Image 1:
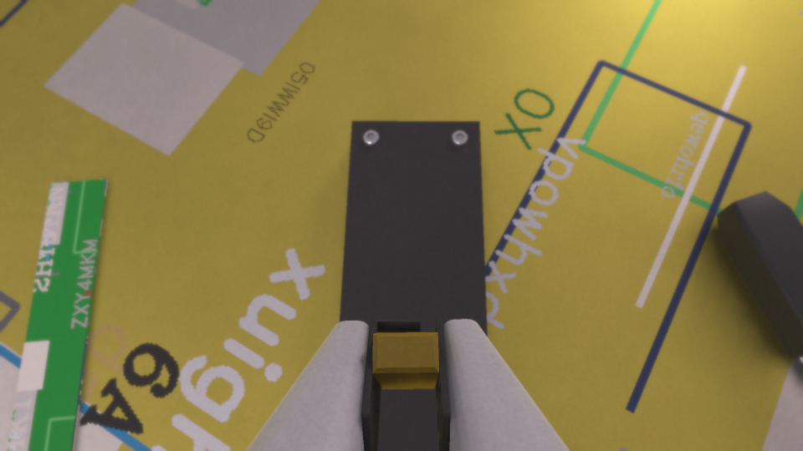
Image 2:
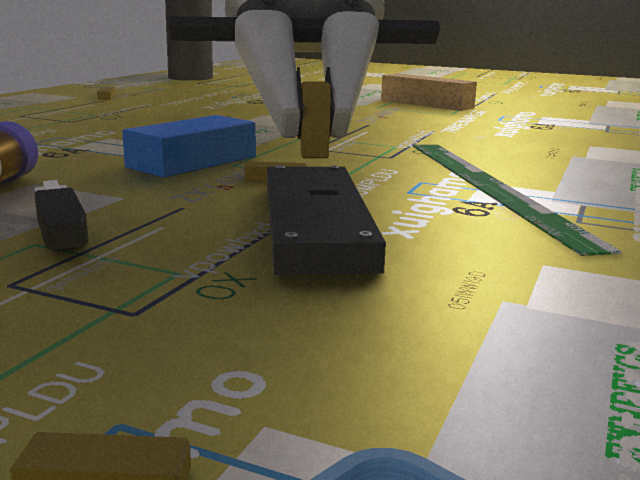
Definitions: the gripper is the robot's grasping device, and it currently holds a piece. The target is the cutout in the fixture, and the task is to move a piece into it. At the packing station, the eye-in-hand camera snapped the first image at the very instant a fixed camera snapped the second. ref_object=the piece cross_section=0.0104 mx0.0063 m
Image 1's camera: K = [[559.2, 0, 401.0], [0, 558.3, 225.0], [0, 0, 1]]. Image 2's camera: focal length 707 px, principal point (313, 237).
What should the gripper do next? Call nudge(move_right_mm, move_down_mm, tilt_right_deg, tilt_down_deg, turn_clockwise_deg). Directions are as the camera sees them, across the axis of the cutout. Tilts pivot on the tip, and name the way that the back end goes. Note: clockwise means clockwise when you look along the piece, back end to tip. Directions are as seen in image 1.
nudge(-2.9, -9.8, 0, 0, 2)
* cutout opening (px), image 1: (396, 335)
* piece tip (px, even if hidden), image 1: (408, 373)
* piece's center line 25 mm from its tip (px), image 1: (406, 355)
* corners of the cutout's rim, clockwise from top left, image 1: (373, 320), (420, 321), (420, 350), (372, 350)
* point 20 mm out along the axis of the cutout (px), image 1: (393, 317)
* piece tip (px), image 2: (314, 157)
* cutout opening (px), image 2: (324, 192)
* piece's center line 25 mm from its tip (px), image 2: (315, 92)
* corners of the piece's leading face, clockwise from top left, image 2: (302, 155), (325, 155), (326, 158), (303, 158)
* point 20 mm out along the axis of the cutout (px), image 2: (325, 140)
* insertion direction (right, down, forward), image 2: [-0.02, 0.95, 0.33]
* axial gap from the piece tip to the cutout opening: 11.5 mm
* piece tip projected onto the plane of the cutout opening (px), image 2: (313, 185)
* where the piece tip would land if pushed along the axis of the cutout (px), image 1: (409, 379)
